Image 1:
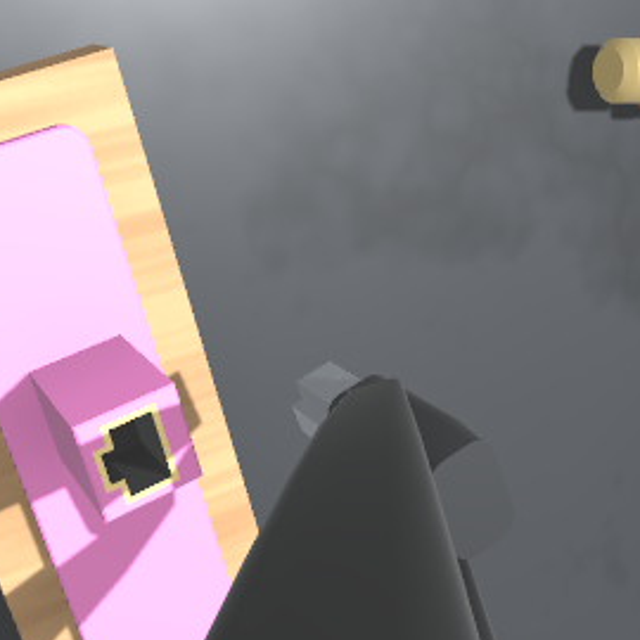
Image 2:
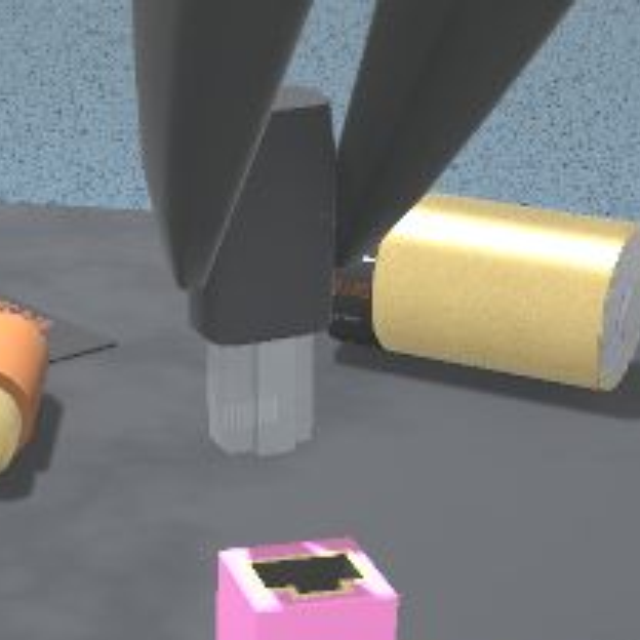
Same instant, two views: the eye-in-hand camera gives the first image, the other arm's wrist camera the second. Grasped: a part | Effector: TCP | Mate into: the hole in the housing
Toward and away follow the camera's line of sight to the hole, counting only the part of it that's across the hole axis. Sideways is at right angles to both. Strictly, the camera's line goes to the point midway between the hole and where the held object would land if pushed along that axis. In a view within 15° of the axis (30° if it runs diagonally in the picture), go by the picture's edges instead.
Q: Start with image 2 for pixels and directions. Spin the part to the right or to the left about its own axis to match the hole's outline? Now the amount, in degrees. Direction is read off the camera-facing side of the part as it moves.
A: 7 degrees left
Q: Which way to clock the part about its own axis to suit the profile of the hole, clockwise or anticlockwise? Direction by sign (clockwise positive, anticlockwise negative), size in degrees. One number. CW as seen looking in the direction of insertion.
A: 7
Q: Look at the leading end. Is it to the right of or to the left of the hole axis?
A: Left
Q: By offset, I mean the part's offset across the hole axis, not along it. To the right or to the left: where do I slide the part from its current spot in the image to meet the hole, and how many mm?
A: To the right, 6.3 mm
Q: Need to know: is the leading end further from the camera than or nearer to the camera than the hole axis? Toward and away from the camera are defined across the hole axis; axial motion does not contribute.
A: Further
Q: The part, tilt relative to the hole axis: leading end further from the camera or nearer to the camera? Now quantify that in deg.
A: 1 degree further
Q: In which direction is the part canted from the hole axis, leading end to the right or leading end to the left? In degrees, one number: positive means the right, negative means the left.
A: 1
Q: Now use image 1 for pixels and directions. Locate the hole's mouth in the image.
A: (140, 453)
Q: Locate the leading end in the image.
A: (324, 400)
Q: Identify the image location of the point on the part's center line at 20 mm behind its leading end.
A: (386, 442)
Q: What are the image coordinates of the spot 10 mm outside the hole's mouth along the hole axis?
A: (163, 479)
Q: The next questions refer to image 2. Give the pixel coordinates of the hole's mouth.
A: (306, 571)
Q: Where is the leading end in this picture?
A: (259, 439)
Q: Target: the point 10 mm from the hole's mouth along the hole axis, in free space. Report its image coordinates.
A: (310, 492)
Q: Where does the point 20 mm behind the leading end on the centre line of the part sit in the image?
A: (260, 287)
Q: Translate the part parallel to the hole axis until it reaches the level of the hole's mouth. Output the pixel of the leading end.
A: (258, 473)
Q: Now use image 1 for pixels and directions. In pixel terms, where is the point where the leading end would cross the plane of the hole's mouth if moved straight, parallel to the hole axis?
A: (311, 391)
